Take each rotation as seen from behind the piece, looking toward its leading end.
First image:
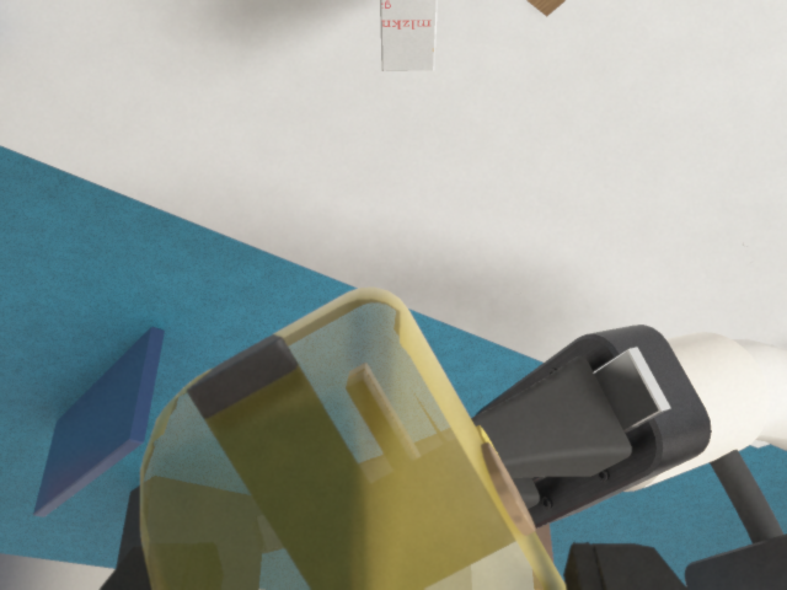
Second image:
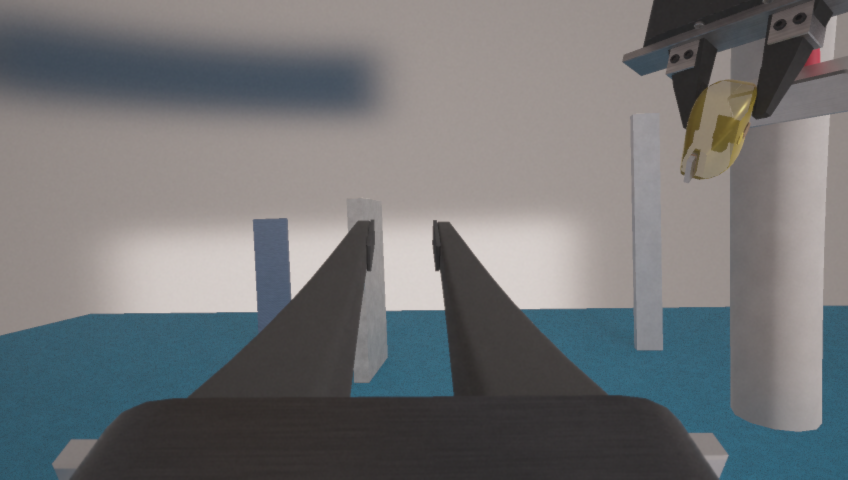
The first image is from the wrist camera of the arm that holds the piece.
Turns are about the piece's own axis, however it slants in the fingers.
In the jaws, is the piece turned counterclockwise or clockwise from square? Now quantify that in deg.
Counterclockwise, 29°

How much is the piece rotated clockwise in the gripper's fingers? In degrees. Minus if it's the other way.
-29
